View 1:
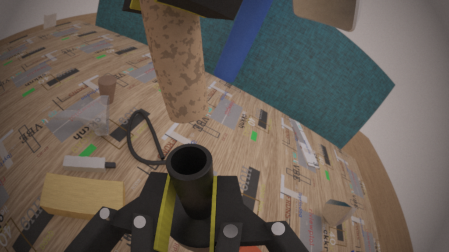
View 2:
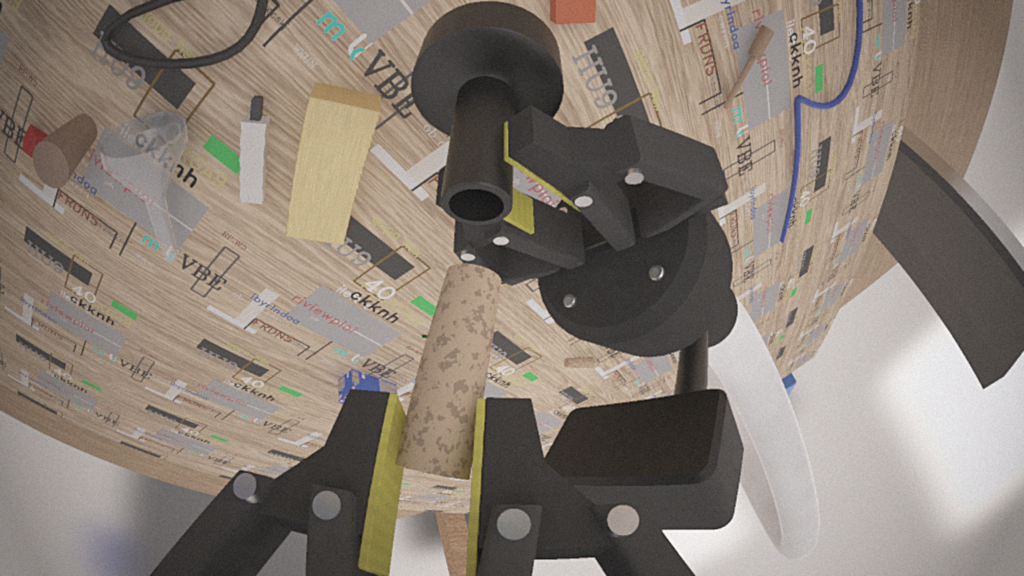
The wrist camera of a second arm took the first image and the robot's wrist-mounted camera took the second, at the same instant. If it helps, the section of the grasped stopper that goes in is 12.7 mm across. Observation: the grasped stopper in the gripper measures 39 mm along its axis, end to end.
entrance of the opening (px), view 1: (188, 159)
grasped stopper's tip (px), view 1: (188, 112)
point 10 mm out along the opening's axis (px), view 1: (184, 139)
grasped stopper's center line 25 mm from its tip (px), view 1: (171, 20)
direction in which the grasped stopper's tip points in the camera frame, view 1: [0.09, 0.82, 0.56]
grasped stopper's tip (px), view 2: (474, 277)
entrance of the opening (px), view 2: (476, 206)
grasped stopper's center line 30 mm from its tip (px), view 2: (441, 425)
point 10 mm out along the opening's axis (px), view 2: (473, 242)
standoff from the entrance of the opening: 19.6 mm
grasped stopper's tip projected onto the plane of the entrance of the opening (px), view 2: (479, 199)
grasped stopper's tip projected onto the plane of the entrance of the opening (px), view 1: (195, 157)
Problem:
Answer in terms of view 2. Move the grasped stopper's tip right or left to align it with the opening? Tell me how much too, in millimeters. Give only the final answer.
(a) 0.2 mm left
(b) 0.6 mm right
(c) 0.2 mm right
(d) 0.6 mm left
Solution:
d
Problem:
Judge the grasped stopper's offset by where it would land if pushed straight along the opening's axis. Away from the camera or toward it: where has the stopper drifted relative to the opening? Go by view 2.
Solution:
Toward it
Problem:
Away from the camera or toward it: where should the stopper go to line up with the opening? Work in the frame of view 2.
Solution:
Away from it
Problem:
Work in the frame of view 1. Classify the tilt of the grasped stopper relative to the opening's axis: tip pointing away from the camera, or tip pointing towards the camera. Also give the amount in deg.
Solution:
towards, 8°
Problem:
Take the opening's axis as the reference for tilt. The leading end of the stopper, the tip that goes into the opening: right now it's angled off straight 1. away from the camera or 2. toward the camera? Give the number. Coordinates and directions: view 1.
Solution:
2
